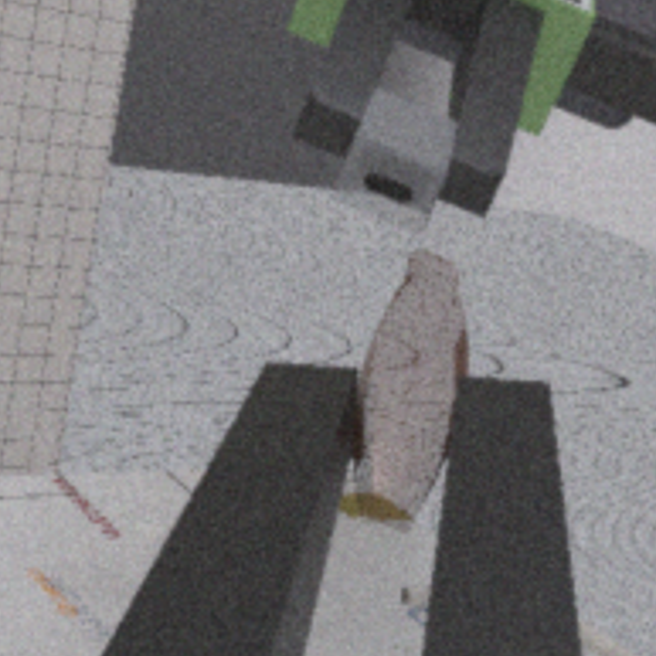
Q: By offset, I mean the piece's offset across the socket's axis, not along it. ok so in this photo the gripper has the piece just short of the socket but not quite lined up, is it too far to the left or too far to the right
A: too far to the right
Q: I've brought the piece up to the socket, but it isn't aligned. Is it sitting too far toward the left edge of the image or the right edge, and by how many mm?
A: The right edge, 6.7 mm
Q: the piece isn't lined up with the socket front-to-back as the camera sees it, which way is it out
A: forward, toward the camera
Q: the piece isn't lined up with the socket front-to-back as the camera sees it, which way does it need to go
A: back, away from the camera
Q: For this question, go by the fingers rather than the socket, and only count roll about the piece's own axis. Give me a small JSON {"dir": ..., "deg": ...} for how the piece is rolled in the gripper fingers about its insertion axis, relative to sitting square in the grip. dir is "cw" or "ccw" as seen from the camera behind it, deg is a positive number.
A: {"dir": "cw", "deg": 21}
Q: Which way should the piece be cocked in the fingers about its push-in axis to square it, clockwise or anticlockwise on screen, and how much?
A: anticlockwise, 21°
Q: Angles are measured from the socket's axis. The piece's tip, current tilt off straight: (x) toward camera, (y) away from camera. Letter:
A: x
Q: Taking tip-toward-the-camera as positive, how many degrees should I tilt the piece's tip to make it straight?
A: -2 degrees
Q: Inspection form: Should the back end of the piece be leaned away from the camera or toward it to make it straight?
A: The back end should be leaned 2° toward the camera.
